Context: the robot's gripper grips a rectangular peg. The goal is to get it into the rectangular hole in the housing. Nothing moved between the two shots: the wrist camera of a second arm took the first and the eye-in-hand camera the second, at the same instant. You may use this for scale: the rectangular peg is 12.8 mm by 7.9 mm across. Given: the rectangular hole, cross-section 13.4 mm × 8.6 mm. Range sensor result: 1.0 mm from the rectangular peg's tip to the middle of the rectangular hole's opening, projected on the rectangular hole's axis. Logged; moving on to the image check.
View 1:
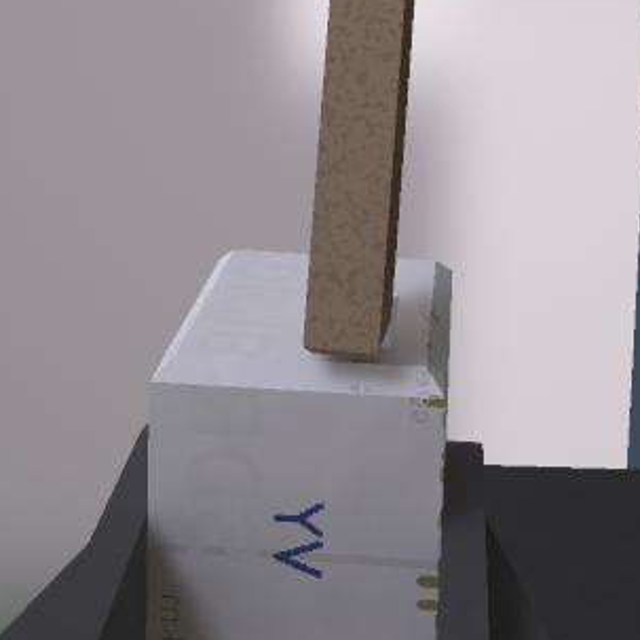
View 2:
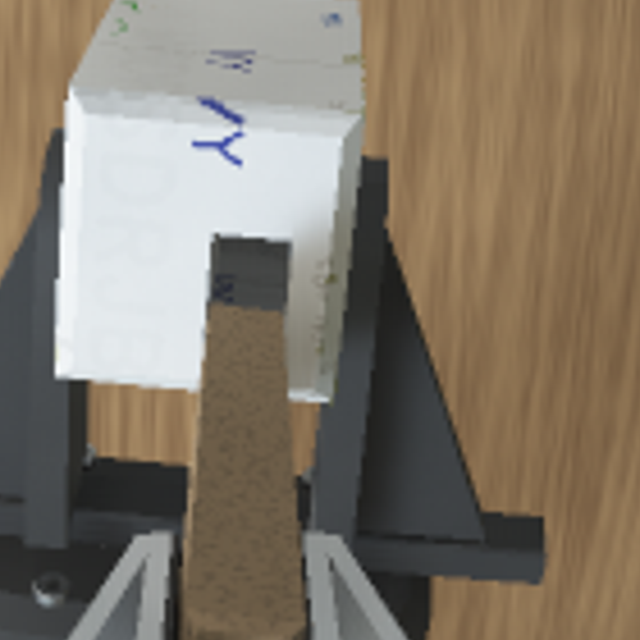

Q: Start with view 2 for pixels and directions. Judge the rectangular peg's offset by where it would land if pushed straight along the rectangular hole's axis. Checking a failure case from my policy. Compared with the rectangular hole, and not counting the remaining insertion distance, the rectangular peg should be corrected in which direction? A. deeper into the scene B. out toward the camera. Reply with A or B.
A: B

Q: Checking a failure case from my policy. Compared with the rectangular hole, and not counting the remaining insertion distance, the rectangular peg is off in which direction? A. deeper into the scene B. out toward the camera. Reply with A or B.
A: A

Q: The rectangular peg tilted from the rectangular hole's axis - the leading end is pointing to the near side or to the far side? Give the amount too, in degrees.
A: 8.3 deg to the far side

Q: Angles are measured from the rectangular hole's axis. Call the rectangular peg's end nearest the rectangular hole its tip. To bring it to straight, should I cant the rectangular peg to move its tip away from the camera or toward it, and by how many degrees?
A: Tip toward the camera, 8.3°

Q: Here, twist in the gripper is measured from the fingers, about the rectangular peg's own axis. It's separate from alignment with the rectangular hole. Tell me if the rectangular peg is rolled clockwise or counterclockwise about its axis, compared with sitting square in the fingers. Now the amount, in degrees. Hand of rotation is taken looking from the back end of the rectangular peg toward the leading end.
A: 7.2 deg clockwise

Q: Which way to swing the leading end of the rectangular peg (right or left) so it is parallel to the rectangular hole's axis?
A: Right
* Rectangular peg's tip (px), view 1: [348, 340]
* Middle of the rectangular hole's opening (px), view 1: [358, 318]
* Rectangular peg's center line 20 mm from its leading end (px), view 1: [362, 155]
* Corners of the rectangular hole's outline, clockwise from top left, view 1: [328, 292], [399, 296], [390, 347], [312, 343]
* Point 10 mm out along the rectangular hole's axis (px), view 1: [360, 235]
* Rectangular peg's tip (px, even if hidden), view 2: [238, 362]
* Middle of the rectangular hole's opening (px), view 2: [247, 296]
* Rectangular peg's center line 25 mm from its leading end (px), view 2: [237, 435]
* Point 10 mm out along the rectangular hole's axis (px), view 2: [242, 332]
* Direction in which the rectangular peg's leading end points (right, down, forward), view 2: [0.00, -0.23, 0.97]
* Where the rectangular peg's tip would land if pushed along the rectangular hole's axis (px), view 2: [239, 358]
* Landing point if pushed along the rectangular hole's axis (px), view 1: [348, 348]

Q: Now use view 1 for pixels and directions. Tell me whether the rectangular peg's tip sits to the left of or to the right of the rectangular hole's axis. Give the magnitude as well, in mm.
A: 1.0 mm left

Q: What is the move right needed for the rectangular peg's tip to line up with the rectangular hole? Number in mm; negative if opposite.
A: 1.0
